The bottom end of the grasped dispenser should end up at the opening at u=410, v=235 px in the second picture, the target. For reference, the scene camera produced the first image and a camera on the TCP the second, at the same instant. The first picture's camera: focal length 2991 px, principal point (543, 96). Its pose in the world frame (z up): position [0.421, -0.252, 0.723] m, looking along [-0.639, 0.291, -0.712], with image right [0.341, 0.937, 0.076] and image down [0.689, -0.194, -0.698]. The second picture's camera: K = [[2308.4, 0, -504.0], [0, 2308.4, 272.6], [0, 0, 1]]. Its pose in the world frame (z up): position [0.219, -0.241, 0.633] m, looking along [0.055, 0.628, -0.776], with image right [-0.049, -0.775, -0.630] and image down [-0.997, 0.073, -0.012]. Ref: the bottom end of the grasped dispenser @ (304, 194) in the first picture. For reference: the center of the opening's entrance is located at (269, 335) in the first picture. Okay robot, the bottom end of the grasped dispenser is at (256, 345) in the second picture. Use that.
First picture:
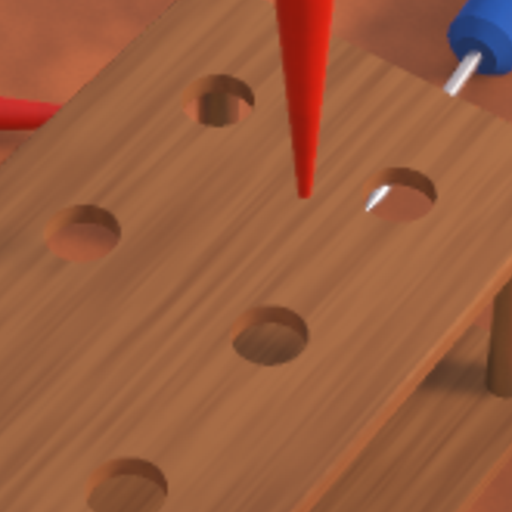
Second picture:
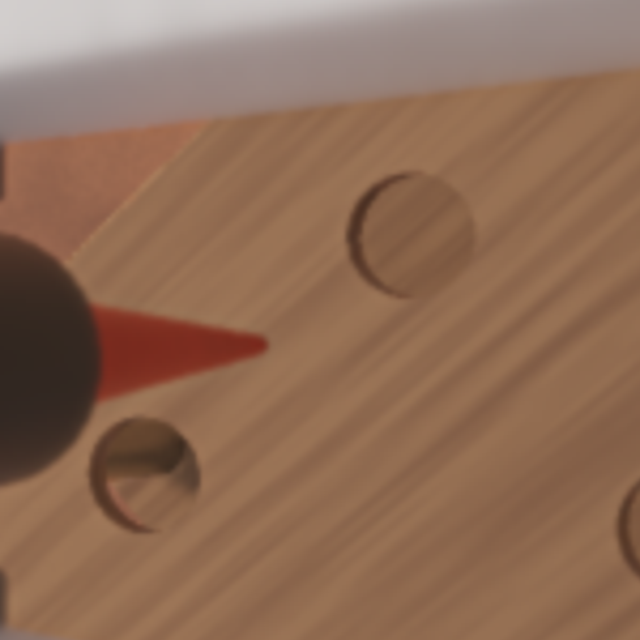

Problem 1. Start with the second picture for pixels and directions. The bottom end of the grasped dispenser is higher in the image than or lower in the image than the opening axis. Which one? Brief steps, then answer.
Tip at (256, 345), opening at (410, 235)
Gap along the axis ≈ 13.3 mm
Pushed straight in, it lands at (331, 342)
Its miss has a component of 108.6 px down in the image
Scale that way ≈ 15.13 px/mm
Offset = 108.6 / 15.13 = 7.2 mm
So: lower
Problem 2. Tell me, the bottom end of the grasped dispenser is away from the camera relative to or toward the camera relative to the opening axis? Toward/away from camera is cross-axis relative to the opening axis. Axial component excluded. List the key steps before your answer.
The second picture: tip at (256, 345), opening at (410, 235)
The first picture: tip at (304, 194), opening at (269, 335)
Let g be the gap along the axis, d the offset away from the second picture's camera, and s the offset downward in the second picture
s ≈ 7.2 mm
In the second picture it looks 8.3 mm out along the axis: 0.3 g + 0.95 d - 0.07 s = 8.3
In the first picture it looks 14.7 mm out along the axis: 0.64 g + 0.16 d + 0.75 s = 14.7
Solving: g = 13.3 mm, d = 5.1 mm
So: away
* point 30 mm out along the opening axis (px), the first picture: (273, 139)
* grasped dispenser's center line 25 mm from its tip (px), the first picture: (304, 22)
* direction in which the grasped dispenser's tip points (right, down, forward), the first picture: [-0.06, 0.70, 0.71]
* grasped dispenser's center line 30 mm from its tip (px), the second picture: (52, 355)
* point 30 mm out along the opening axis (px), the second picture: (234, 222)
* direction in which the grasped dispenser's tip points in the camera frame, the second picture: [0.61, 0.01, 0.79]
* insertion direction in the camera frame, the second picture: [0.63, 0.01, 0.78]
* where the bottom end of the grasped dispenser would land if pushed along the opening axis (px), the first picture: (302, 277)
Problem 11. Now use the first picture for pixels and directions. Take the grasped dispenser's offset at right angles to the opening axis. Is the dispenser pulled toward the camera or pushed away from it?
pushed
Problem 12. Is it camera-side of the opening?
No.
